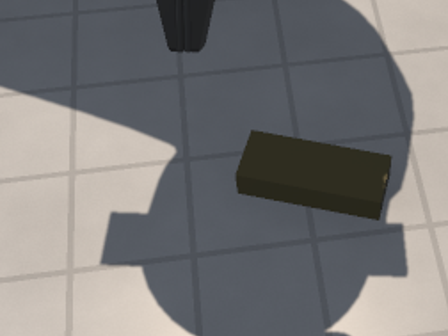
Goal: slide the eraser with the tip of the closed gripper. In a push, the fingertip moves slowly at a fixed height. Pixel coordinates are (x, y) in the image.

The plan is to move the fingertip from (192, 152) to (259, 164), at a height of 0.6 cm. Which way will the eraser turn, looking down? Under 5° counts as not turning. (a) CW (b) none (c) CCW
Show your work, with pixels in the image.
In the image, it goes mostly right.
The center of mass is at (314, 174).
The push's line passes through the center of mass.
Pushing right, through the center of mass, slides it with almost no turn.
Answer: b
